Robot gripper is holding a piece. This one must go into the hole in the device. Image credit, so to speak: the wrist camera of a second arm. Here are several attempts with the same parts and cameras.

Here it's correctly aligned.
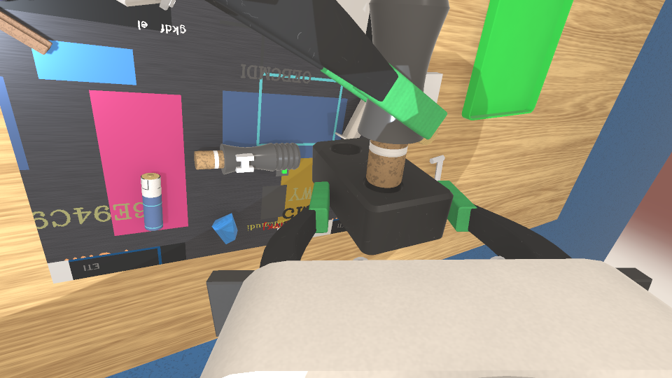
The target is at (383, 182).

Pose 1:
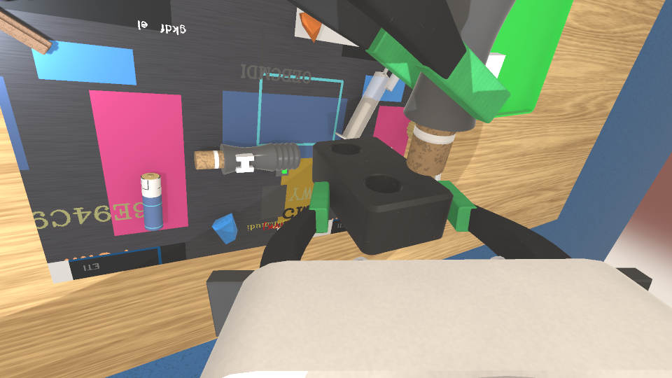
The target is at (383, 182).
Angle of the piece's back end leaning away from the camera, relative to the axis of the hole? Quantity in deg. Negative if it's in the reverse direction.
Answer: -5

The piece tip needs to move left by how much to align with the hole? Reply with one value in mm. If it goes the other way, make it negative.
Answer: +16.1

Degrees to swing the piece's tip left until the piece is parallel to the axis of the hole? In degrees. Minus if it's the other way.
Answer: -3
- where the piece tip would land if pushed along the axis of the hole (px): (419, 188)

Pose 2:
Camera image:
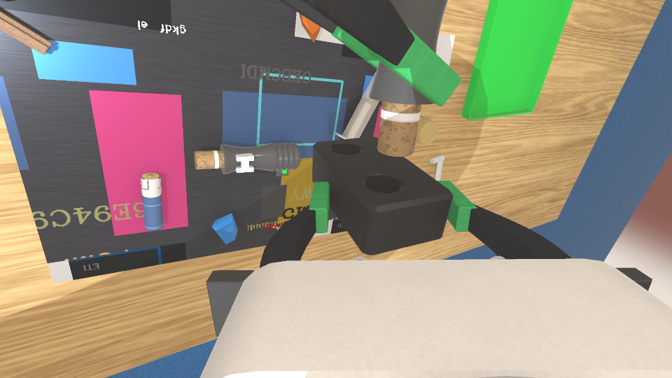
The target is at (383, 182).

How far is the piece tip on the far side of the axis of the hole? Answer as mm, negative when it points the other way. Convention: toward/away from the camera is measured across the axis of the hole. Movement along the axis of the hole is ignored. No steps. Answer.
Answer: +3.3

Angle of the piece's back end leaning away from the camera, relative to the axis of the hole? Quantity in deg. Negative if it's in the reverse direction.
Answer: +5

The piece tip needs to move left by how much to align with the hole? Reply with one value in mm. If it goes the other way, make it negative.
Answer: +3.1

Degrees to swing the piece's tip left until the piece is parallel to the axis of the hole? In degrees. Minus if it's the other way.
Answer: +1
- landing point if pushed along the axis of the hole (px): (390, 180)

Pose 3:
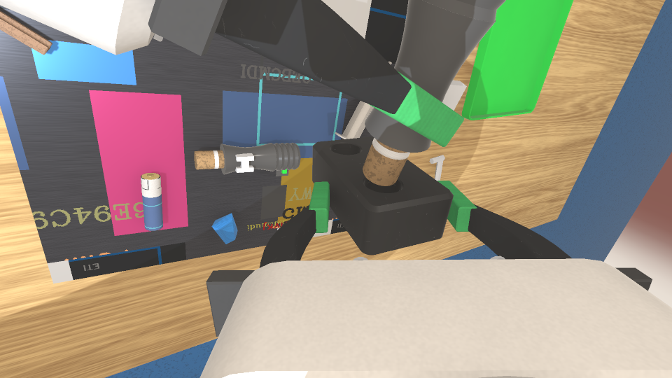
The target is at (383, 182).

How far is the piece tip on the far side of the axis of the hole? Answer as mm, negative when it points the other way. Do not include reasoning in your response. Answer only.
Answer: -1.4

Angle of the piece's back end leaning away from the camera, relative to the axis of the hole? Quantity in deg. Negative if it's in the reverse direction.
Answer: -9

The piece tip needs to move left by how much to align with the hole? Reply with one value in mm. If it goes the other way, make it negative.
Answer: -2.1

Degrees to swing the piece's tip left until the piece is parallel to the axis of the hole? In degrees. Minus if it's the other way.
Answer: -13
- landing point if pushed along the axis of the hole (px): (378, 183)

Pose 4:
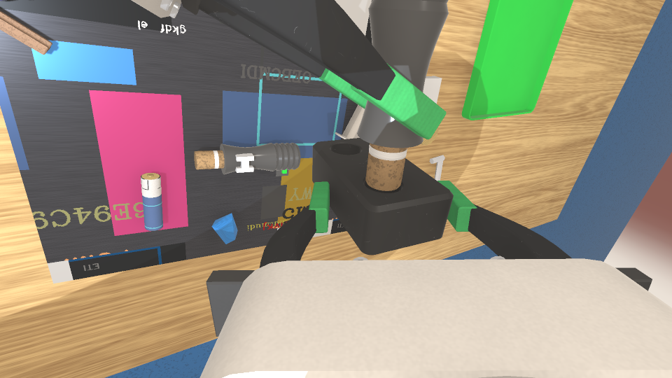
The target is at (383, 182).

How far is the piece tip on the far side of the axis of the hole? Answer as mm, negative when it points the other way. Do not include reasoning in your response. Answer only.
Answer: 0.0

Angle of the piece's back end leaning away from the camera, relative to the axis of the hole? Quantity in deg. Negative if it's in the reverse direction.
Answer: 0

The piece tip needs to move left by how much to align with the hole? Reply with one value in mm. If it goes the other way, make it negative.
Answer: 0.0

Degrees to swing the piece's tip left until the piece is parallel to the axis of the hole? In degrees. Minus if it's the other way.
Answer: 0
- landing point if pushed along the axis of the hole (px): (383, 182)

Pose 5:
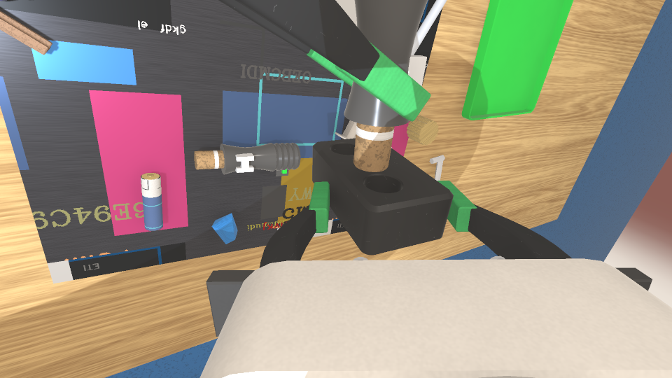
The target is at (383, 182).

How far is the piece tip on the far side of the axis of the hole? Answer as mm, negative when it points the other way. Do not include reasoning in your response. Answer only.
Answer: +3.2

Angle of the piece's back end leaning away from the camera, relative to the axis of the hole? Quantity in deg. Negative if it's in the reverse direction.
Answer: 0

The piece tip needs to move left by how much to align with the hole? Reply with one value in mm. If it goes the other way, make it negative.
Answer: -6.5

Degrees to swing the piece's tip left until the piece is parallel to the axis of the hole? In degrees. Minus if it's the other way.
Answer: 0
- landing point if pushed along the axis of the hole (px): (369, 177)

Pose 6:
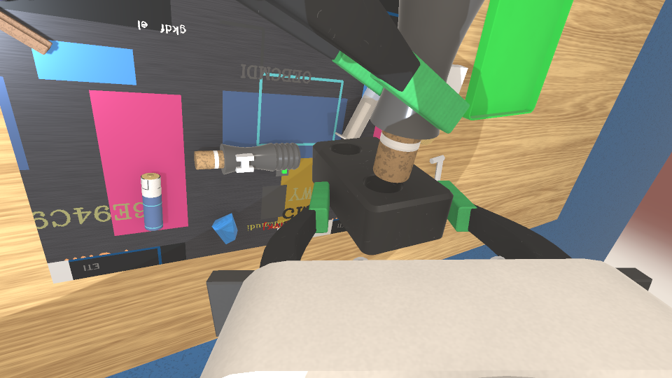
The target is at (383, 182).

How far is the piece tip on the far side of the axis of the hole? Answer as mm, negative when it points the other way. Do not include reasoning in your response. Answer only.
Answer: -3.6

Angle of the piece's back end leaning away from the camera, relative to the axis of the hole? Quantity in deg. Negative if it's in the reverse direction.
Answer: -2

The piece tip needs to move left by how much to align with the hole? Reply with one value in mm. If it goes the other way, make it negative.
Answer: +2.6

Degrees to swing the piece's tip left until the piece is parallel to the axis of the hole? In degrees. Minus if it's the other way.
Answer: -6
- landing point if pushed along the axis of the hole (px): (388, 187)

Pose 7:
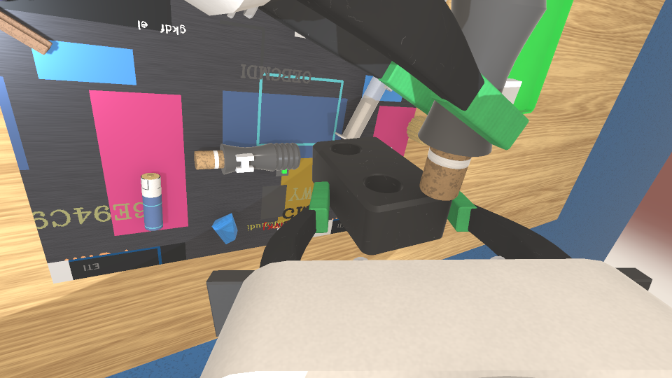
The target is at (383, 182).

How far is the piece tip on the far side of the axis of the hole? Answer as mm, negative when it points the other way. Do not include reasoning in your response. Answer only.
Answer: -4.4

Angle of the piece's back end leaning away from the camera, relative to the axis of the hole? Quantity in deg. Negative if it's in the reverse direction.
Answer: -1

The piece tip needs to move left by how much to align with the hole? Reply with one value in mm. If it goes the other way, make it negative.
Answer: +23.2

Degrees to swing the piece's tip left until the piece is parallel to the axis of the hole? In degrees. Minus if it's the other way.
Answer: -3
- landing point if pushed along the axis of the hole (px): (436, 197)
